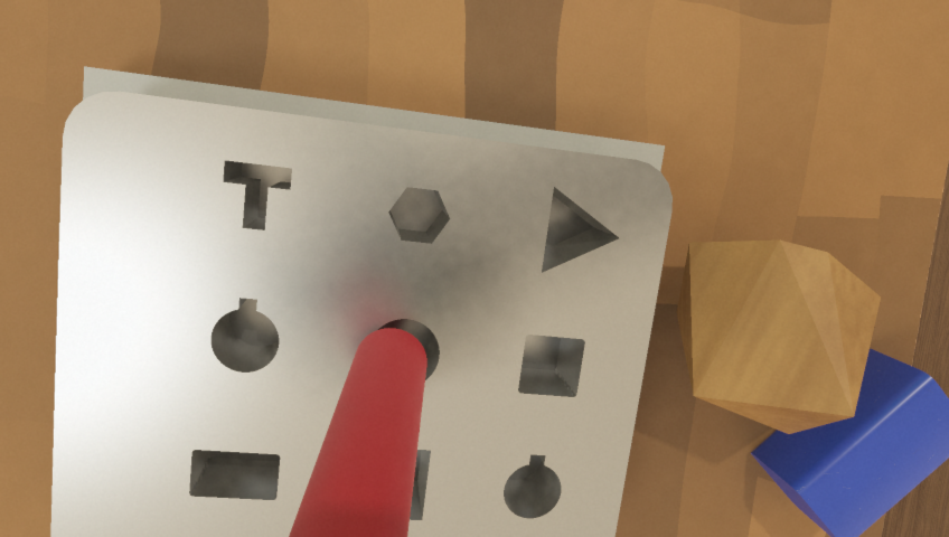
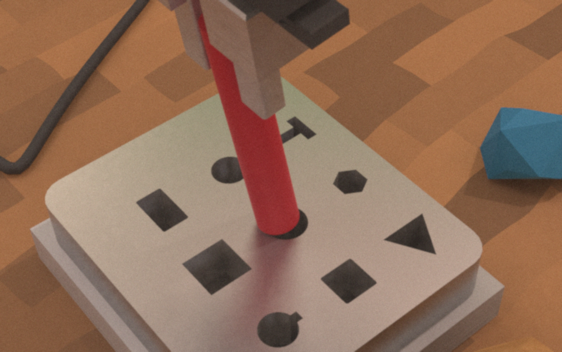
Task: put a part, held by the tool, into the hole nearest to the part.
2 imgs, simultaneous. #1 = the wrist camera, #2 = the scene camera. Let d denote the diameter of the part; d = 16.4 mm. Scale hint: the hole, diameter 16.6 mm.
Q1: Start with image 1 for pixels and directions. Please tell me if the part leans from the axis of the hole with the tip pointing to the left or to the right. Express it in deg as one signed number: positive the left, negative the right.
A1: -7.0

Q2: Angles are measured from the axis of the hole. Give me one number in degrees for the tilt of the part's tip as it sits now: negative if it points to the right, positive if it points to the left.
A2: -7.0°

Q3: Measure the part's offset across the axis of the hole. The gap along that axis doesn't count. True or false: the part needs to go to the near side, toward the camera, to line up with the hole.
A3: True

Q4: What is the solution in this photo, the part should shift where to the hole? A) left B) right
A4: B

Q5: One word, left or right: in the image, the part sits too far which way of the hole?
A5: left

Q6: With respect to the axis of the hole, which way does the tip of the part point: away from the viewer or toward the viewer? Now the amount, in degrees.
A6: 5.0° toward

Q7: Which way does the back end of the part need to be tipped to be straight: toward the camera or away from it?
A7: The back end needs to be tipped toward the camera.

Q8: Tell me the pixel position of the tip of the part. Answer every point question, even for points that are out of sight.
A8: x=391, y=361

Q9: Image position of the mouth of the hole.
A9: x=403, y=354

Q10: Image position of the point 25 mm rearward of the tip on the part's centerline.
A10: x=378, y=414

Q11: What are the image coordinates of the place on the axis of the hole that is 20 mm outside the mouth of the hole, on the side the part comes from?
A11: x=407, y=383

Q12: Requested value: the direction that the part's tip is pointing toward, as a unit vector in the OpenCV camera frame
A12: [-0.02, -0.28, 0.96]

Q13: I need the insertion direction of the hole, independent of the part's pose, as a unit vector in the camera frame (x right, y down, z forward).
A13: [-0.13, -0.18, 0.97]

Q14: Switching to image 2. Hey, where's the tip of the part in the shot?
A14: x=277, y=218

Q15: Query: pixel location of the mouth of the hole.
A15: x=286, y=222

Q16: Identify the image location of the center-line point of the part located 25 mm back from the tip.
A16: x=265, y=172

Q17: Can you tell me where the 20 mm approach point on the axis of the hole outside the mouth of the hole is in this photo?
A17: x=284, y=186

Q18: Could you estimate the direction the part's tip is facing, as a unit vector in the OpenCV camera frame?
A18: [0.17, 0.68, 0.72]

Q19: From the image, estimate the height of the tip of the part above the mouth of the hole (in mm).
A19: 1.4

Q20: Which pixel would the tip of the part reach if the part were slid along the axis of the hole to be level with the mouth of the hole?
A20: x=278, y=220

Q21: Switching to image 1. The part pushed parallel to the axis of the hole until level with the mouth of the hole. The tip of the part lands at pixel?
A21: x=390, y=359

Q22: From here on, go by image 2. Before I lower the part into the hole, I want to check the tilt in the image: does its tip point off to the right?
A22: Yes
